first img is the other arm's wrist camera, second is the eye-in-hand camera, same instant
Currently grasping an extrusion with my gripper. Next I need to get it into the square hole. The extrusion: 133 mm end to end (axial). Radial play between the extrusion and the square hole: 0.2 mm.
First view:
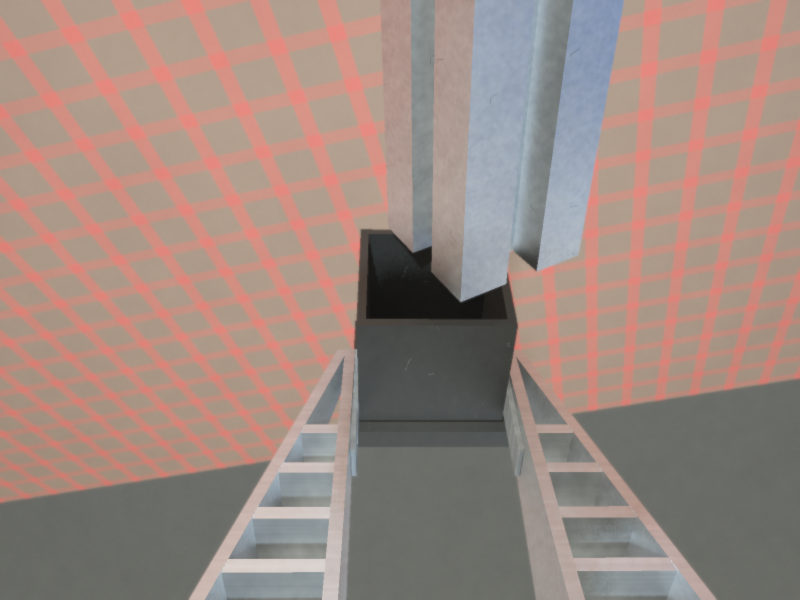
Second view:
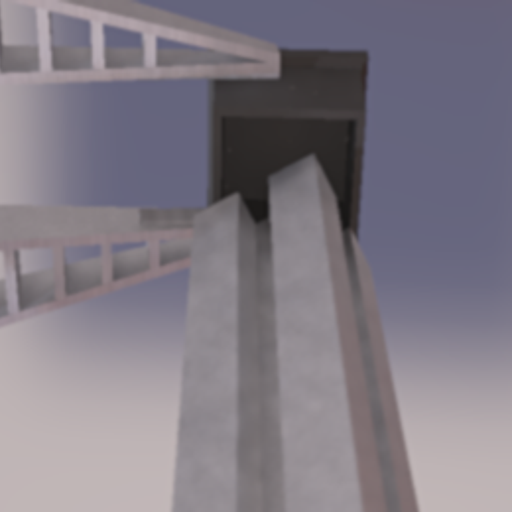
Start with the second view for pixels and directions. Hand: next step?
Twist the extrusion 29 degrees clockwise, as seen from its back end. Move the extrusion 0.1 cm to the right and 0.7 cm nearer to the camera. Then slide it straight in.
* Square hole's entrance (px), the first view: (433, 273)
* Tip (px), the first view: (480, 240)
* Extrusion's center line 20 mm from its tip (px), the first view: (489, 115)
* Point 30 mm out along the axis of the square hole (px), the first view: (444, 90)
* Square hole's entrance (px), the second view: (287, 184)
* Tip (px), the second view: (283, 242)
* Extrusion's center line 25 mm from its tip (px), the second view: (288, 307)
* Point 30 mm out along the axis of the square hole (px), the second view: (289, 263)
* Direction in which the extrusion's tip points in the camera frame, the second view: [-0.01, -0.56, 0.83]
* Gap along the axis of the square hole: 0.7 cm
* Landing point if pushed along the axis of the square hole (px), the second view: (283, 225)
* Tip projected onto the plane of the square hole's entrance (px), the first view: (476, 275)
